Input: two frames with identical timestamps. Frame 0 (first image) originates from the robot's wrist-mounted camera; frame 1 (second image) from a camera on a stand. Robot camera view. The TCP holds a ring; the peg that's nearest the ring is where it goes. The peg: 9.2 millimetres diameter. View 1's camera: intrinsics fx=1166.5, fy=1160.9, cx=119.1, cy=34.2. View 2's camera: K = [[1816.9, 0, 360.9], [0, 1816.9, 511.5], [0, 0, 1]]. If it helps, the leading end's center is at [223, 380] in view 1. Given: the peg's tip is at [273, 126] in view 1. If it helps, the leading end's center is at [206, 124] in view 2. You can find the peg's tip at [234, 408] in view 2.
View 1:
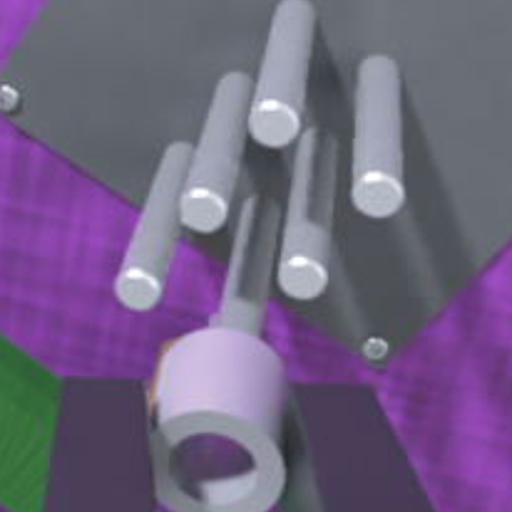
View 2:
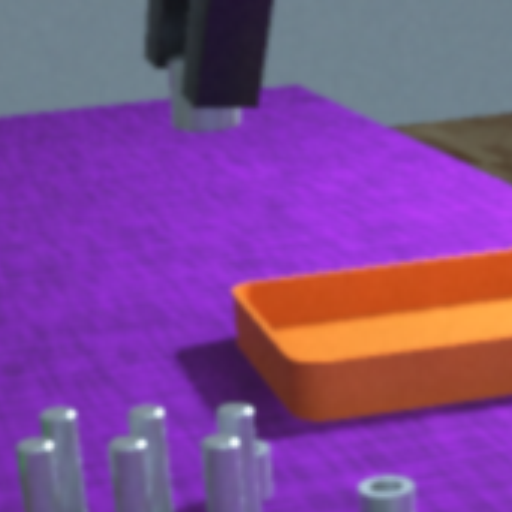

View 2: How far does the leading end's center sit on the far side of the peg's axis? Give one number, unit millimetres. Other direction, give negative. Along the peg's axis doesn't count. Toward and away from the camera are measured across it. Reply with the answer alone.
-0.4
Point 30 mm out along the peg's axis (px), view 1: [257, 207]
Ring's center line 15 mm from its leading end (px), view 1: [212, 464]
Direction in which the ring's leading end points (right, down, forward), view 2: [0.03, 0.91, 0.41]
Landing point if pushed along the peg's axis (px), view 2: [230, 409]
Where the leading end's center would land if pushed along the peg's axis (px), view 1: [273, 131]
